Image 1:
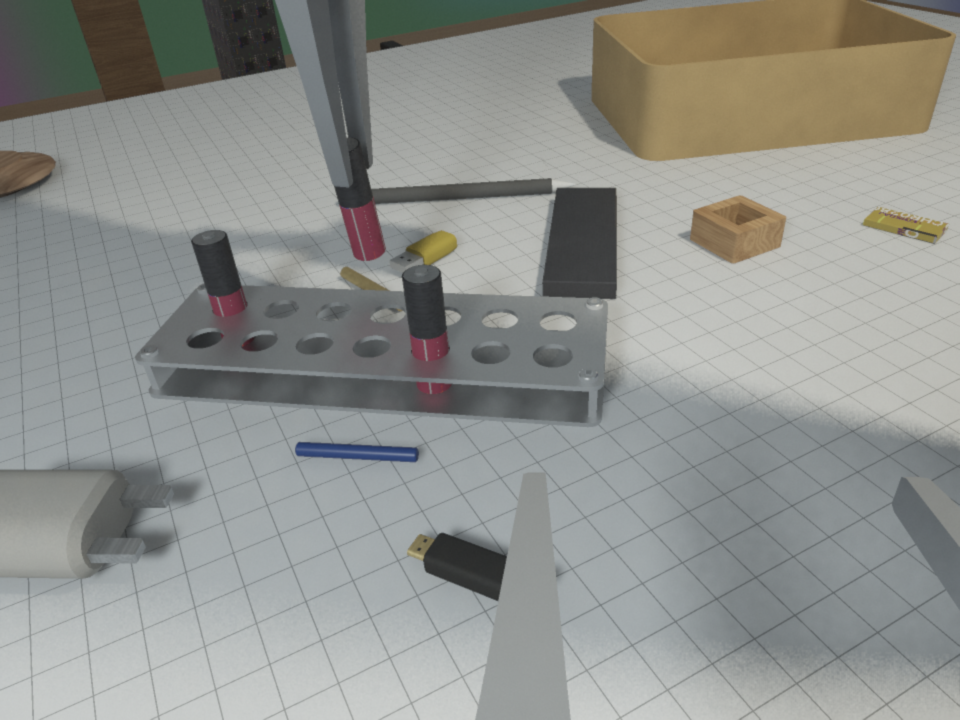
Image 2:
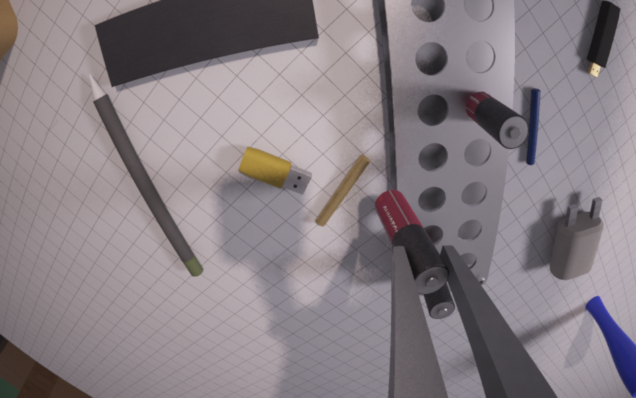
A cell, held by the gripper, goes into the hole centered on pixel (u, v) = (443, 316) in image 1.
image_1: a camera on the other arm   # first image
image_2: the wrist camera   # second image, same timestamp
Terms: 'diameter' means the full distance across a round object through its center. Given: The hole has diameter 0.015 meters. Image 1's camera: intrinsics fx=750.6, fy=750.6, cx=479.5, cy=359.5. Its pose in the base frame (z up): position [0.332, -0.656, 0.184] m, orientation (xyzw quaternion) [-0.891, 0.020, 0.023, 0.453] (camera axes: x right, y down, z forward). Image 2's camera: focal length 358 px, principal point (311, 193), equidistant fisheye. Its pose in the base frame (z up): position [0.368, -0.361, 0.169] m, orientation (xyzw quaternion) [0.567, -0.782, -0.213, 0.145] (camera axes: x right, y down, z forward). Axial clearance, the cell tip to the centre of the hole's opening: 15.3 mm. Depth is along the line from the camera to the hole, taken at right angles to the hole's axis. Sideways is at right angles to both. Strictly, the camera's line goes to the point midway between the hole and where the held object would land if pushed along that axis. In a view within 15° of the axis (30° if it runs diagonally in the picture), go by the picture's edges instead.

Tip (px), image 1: (369, 251)
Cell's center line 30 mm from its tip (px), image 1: (353, 190)
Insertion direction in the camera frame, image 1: [0.06, 0.81, 0.59]
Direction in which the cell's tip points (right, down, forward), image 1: [0.12, 0.72, 0.68]
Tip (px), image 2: (389, 203)
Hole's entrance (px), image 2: (433, 110)
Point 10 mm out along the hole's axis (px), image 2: (440, 117)
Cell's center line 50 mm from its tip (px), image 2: (431, 280)
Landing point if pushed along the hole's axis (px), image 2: (384, 186)
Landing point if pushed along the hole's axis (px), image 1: (374, 282)

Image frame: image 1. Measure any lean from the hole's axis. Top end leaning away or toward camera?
toward

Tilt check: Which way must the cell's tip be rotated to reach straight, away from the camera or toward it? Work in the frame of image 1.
The tip must be rotated 6° toward the camera.

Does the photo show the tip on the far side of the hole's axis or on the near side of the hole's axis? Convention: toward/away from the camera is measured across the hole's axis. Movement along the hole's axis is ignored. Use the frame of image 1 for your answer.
Far side

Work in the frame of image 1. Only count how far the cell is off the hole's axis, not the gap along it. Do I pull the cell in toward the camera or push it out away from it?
Pull it in toward the camera, 34.7 mm.
